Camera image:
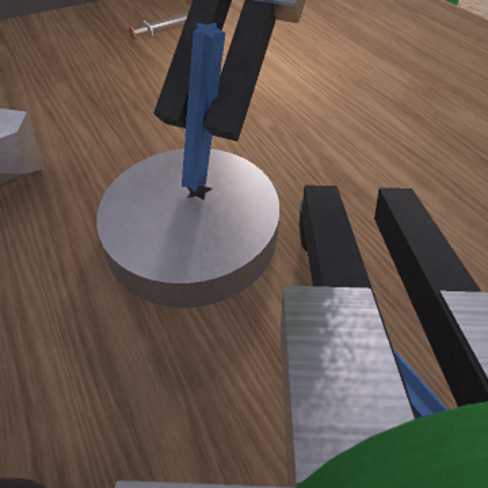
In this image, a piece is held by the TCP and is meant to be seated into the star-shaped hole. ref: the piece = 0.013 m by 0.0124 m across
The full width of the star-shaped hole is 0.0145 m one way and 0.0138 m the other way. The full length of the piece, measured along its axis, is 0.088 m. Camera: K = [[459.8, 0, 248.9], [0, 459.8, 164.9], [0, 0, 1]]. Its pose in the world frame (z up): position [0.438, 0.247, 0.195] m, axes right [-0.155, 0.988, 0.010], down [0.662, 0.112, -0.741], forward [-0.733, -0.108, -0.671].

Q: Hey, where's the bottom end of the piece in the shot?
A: (193, 182)
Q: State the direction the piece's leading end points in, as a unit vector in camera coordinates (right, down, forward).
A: [-0.15, 0.71, 0.68]
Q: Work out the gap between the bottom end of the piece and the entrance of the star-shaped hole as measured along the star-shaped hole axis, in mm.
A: 5.2 mm
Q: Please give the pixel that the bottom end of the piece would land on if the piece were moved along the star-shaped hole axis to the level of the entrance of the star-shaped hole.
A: (193, 189)
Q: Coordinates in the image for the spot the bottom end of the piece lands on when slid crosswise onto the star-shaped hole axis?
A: (197, 183)
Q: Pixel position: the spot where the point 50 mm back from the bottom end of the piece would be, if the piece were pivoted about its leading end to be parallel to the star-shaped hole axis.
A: (185, 104)
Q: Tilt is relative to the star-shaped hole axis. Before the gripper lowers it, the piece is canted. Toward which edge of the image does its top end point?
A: Right
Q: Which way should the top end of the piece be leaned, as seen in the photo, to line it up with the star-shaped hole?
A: Left
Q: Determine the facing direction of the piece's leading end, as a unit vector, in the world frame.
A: [0.00, -0.15, -0.99]
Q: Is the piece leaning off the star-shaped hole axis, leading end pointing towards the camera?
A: no
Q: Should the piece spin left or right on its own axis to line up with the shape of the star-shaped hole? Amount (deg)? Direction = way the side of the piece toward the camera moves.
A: right, 12°
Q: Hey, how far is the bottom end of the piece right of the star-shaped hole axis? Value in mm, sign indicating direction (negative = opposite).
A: -2.2
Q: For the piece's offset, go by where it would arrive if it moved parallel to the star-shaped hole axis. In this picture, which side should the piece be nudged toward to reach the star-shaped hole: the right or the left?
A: It should be nudged toward the right.
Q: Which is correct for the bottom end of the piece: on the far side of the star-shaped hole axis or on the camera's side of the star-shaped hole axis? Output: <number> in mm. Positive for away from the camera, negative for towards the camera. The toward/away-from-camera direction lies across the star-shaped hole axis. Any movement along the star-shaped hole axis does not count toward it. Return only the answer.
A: 0.6
